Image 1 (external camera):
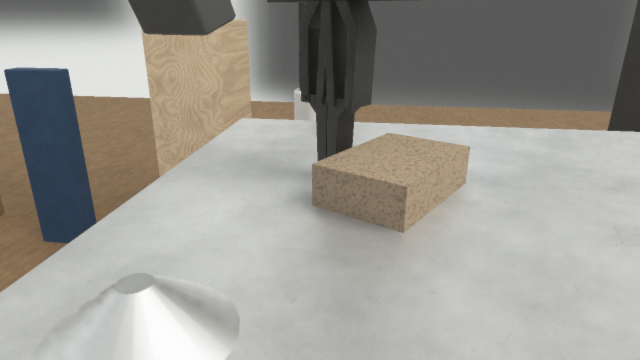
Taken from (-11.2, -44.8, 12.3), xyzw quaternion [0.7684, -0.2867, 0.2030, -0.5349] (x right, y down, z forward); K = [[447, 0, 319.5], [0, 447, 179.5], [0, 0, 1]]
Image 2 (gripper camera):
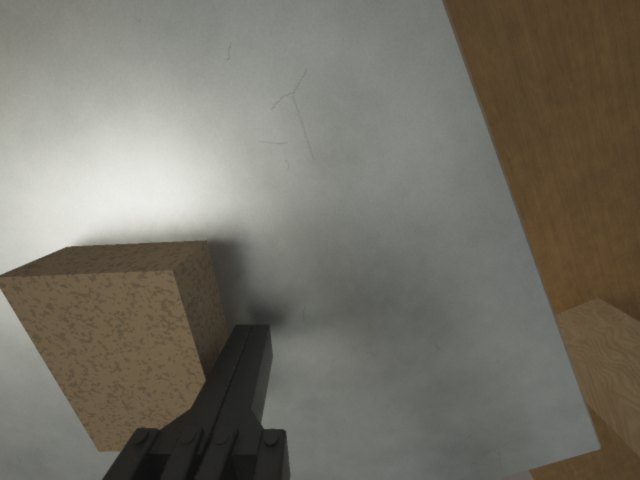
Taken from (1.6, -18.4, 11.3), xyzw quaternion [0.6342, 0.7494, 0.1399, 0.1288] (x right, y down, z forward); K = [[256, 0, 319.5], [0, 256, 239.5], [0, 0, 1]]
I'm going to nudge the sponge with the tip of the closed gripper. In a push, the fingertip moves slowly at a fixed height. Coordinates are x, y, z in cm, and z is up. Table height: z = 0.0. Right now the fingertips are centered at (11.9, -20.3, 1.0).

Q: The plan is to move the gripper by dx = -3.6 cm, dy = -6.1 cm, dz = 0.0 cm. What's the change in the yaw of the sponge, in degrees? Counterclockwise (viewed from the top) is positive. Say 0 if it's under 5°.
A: 32
